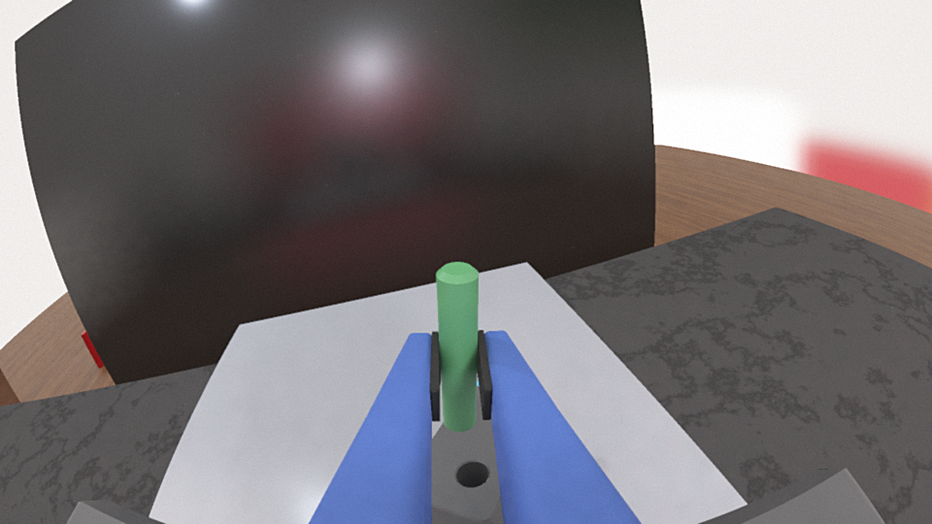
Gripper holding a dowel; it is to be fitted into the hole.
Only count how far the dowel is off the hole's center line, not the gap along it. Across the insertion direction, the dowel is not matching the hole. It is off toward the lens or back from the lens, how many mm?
Back from the lens, 2.8 mm.
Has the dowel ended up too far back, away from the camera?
Yes
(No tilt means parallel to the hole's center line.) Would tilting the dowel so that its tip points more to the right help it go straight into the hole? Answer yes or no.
yes
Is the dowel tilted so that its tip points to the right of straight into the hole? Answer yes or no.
no
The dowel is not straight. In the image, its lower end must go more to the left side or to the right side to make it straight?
right
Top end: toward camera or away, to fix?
away
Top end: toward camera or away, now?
toward
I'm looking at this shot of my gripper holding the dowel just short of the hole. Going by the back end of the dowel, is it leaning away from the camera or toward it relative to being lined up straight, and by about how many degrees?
Toward the camera, 3°
